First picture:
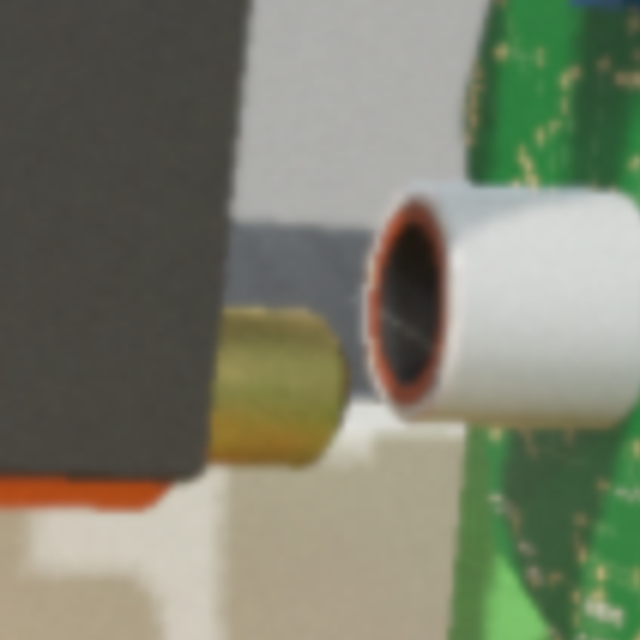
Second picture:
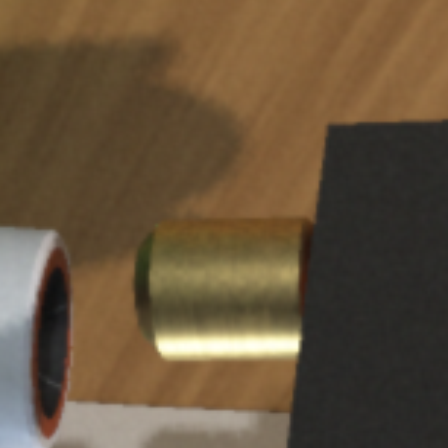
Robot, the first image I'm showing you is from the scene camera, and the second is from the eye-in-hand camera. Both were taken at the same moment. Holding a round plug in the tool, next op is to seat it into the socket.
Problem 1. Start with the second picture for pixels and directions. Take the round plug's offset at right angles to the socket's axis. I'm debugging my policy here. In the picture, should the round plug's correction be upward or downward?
Downward
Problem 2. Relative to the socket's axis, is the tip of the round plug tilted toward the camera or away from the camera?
away
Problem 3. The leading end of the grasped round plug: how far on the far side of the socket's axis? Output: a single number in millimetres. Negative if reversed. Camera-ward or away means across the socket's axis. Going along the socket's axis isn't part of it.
+4.2
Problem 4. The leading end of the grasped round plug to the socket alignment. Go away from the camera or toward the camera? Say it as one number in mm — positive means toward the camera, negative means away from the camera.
+4.2
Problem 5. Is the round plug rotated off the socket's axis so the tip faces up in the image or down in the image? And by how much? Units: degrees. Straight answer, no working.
down, 4 degrees
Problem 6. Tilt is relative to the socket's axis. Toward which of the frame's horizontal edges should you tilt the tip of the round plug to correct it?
Toward the top edge
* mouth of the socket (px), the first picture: x=408, y=304
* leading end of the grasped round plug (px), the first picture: x=323, y=392
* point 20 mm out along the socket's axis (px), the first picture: x=134, y=294
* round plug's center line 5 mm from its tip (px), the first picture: x=259, y=389
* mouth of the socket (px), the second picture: x=53, y=342
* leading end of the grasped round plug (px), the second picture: x=146, y=290
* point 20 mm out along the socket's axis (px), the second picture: x=327, y=360
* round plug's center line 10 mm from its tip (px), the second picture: x=276, y=288
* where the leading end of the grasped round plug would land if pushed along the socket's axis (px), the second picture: x=67, y=284
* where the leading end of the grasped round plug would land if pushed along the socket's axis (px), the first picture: x=405, y=394
